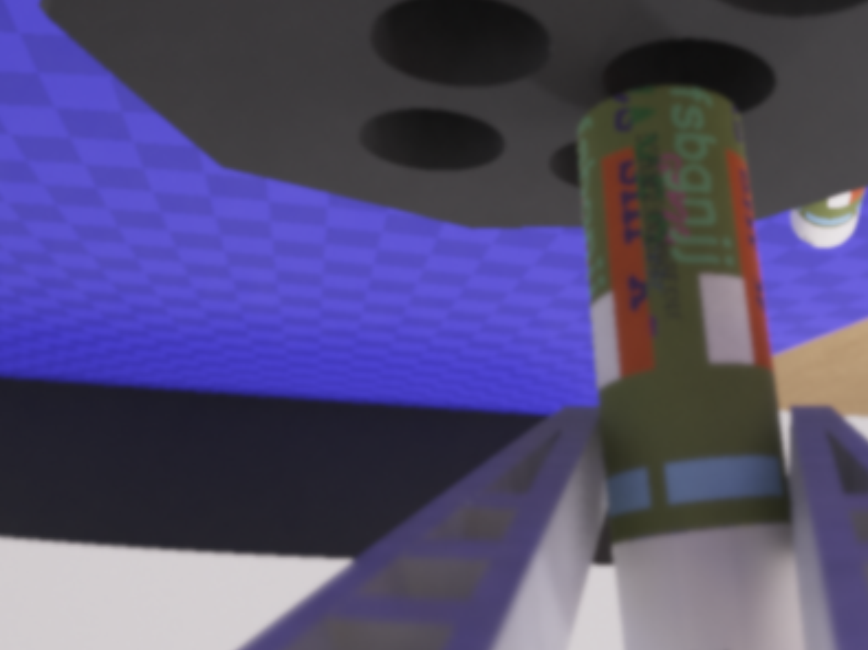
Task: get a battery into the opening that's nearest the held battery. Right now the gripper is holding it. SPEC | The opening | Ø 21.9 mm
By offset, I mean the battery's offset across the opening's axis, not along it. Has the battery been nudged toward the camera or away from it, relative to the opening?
Away from it

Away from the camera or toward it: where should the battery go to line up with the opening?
Toward it

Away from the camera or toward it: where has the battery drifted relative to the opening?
Away from it

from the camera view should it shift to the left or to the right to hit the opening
to the right

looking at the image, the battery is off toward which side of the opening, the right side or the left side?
the left side

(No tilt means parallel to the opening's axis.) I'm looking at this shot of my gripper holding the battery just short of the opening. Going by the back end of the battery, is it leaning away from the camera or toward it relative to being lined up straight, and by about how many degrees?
Toward the camera, 3°

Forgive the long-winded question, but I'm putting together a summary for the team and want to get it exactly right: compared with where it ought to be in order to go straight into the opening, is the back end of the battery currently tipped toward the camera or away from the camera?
Toward

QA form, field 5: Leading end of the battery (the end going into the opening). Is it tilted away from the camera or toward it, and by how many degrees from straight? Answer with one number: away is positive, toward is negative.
3°

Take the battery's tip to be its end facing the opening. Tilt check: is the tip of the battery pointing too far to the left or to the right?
left
